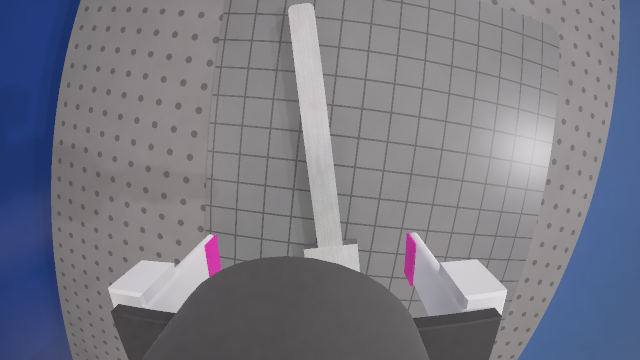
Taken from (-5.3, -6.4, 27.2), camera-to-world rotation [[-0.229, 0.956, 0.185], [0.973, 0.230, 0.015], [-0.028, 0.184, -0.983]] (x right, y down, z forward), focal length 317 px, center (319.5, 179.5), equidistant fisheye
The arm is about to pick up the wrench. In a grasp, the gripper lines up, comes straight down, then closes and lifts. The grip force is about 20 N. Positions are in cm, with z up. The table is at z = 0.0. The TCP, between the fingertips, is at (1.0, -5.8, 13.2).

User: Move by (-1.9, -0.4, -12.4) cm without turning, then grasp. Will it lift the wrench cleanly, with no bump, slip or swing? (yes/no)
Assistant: yes

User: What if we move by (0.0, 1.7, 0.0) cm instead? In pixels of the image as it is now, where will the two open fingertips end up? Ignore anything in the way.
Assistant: (251, 263) and (436, 259)

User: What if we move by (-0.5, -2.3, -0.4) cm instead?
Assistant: (182, 230) and (362, 231)
